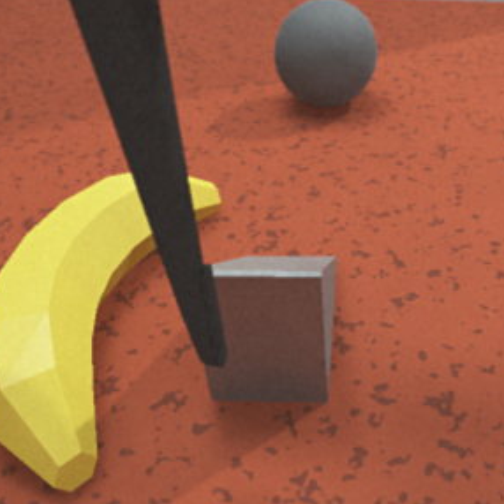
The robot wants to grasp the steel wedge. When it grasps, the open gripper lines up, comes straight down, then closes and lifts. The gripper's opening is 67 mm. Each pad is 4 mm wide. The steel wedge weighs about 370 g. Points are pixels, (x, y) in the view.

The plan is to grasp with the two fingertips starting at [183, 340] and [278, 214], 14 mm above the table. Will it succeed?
No.
